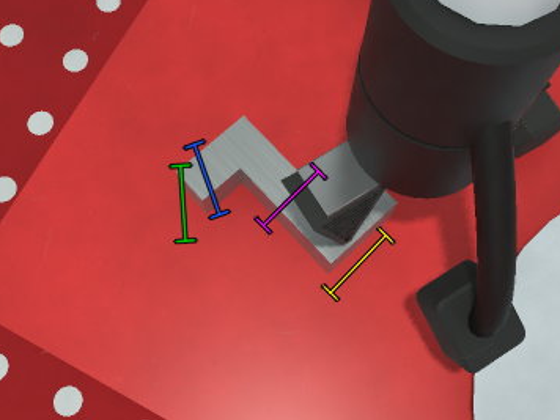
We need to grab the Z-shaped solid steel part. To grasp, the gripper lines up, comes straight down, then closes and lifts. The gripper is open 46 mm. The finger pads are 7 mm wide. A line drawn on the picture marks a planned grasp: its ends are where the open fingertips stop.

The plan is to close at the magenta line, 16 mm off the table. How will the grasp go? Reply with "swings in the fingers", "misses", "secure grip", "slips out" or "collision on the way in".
secure grip
